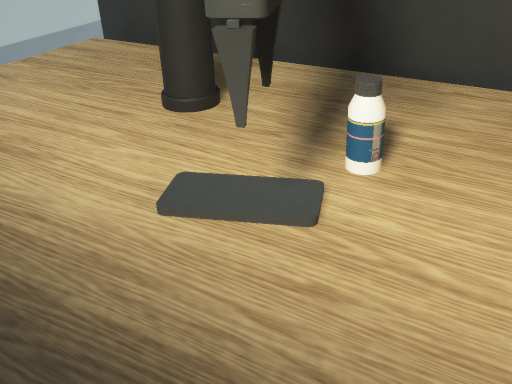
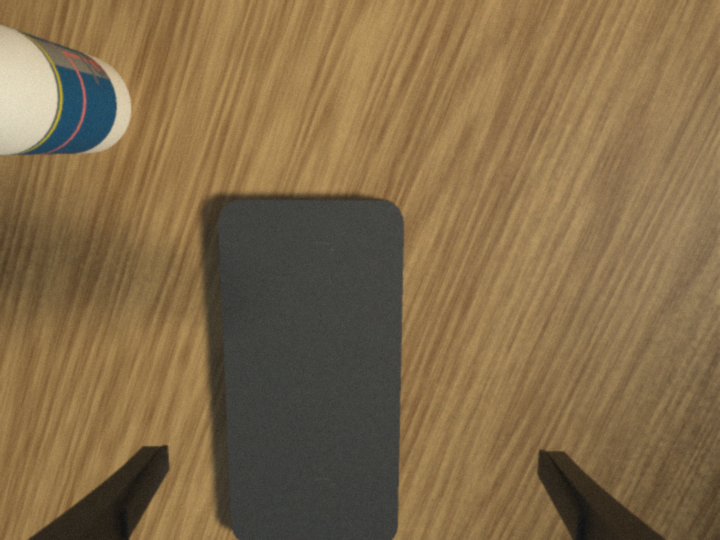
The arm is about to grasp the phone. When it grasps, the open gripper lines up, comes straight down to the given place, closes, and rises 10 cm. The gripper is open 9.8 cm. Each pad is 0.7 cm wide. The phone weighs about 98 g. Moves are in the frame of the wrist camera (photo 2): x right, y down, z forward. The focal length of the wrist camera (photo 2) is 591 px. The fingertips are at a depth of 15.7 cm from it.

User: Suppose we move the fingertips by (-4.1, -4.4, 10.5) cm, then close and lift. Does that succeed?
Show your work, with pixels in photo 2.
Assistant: Open fingertips: (152, 283) and (373, 286)
Their height above the table: 0.1 cm
Way in: a finger hits the phone at (377, 283).
Answer: No

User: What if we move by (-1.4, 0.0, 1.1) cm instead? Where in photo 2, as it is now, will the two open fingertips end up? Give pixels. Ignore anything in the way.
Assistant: (131, 444) and (476, 449)

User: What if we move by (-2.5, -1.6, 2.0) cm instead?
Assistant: (108, 381) and (434, 385)

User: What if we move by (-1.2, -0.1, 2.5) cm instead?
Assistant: (155, 428) and (473, 432)

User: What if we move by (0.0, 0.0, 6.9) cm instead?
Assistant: (227, 399) and (483, 403)

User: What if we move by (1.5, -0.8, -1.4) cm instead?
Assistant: (213, 443) and (616, 448)

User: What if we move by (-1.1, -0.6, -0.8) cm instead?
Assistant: (117, 444) and (504, 449)

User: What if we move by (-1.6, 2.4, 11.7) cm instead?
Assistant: (217, 429) and (428, 431)
